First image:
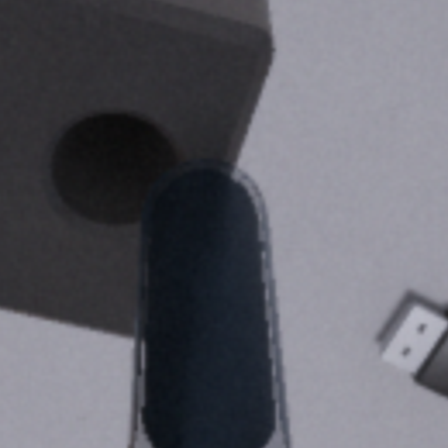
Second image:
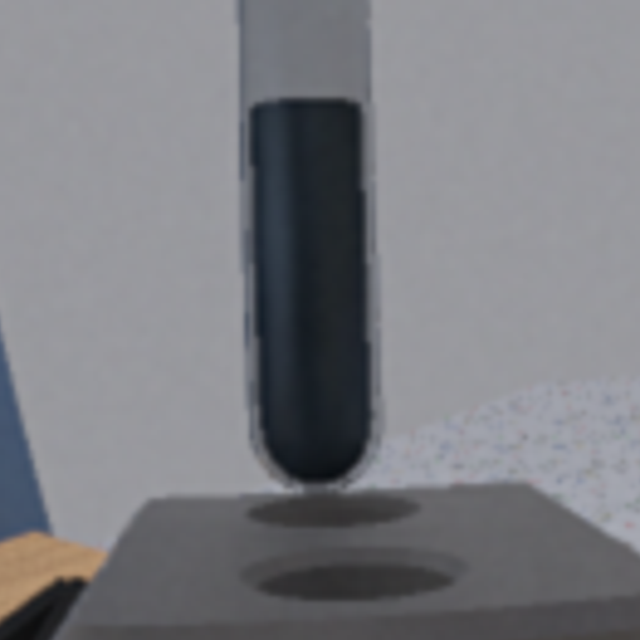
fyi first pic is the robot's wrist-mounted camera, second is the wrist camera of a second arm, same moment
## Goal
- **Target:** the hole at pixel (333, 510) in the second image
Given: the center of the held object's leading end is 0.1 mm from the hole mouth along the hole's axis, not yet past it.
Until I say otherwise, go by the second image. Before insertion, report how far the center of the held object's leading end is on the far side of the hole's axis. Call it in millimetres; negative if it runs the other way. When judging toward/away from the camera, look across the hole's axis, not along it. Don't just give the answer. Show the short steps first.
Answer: The second image: tip at (318, 492), hole at (333, 510)
The first image: tip at (203, 191), hole at (113, 175)
Let g be the gap along the axis, d the offset away from the second image's camera, and s the offset to the right in the second image
s ≈ -1.5 mm
In the second image it looks 2.1 mm out along the axis: 0.98 g + 0.18 d = 2.1
In the first image it looks 11.1 mm across the axis (right is positive): 0.98 d - 0.21 s = 11.1
Solving: g = 0.1 mm, d = 11.0 mm
Answer: 11.0

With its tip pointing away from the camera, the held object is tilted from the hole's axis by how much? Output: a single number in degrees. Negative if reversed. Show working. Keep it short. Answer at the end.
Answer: If it were straight, the held object would be seen about 81° from end-on
It's seen about 81° from end-on
Its back end leans 81 - 81 = 0°
Answer: 0
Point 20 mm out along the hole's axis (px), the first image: (105, 266)
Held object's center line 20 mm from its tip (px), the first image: (205, 282)
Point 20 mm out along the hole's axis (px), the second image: (326, 316)
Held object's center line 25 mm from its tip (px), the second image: (310, 270)
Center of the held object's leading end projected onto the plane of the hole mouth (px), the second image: (318, 493)
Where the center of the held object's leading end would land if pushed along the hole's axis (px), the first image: (203, 190)

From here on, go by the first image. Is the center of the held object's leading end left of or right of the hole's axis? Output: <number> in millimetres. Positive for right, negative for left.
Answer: 11.0

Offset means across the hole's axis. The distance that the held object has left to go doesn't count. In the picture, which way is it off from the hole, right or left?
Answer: right
